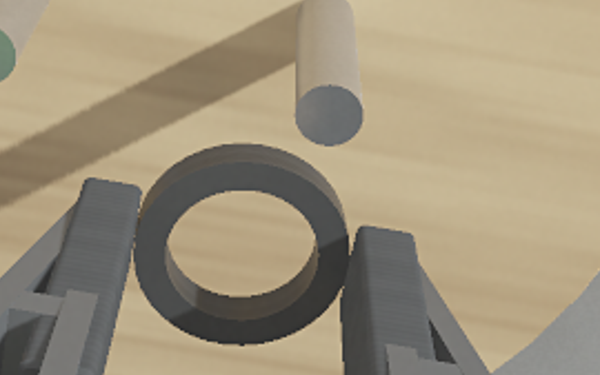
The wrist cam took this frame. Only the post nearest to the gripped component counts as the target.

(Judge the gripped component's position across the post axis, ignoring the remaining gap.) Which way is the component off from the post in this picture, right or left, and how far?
Left, 10.4 mm

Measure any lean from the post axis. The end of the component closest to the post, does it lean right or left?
It leans left.

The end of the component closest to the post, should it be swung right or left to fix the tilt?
It should be swung right.

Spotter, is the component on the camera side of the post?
No

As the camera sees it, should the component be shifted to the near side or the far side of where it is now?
the near side

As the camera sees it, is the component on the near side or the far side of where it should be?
the far side
